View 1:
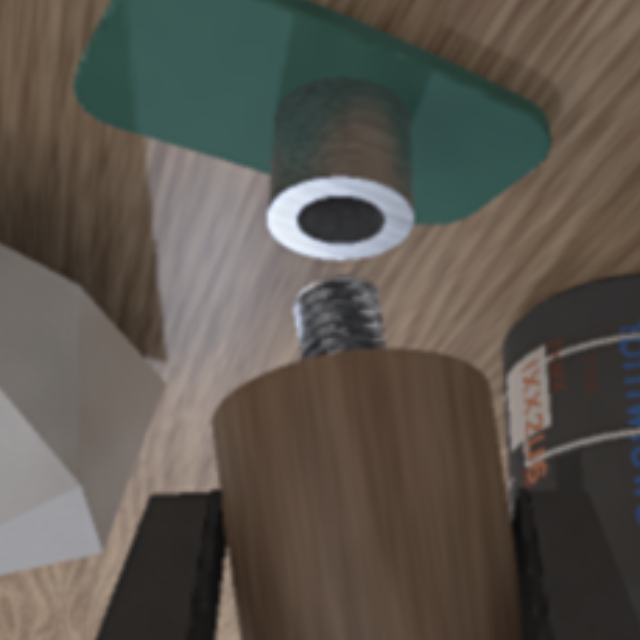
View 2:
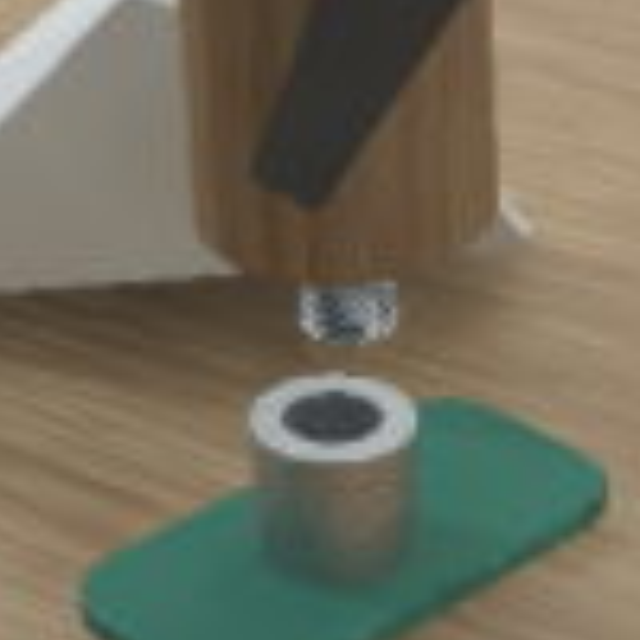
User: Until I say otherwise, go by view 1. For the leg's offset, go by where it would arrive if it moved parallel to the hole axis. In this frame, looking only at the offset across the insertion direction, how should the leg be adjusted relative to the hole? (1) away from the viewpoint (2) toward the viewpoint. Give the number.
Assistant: 1
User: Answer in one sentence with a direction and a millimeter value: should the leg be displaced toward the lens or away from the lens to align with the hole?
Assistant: It should be displaced 1.9 mm away from the lens.
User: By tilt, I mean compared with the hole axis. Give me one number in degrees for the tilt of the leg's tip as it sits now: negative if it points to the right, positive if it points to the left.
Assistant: +7°
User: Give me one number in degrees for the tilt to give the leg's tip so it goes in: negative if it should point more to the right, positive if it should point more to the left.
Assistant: -7°
